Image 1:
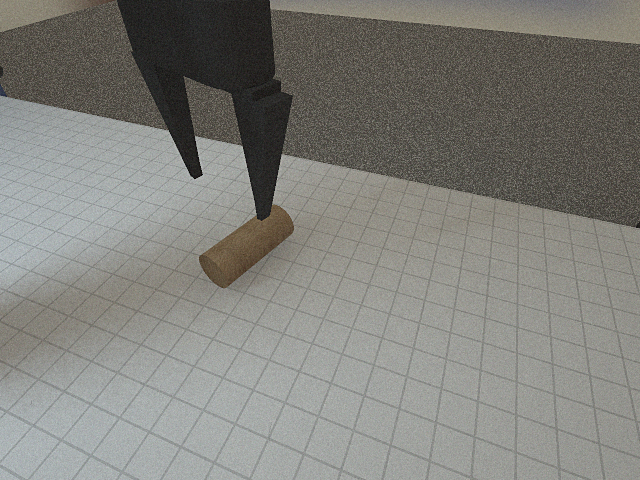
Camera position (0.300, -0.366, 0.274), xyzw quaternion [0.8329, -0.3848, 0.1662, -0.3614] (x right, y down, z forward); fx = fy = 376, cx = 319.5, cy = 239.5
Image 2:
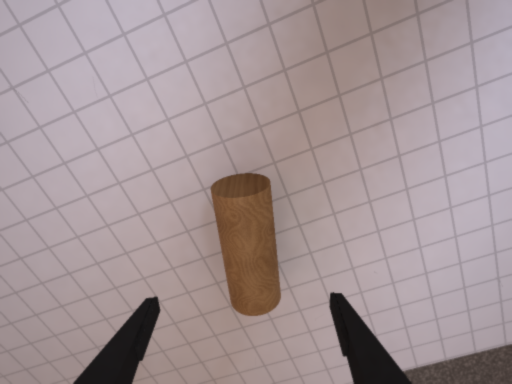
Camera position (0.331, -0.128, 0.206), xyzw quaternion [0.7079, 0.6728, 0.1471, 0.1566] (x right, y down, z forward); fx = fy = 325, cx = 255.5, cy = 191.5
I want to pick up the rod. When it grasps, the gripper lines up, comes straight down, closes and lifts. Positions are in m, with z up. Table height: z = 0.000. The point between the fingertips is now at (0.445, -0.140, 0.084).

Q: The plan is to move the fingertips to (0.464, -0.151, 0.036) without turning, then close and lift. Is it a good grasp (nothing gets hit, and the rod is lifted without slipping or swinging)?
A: No.
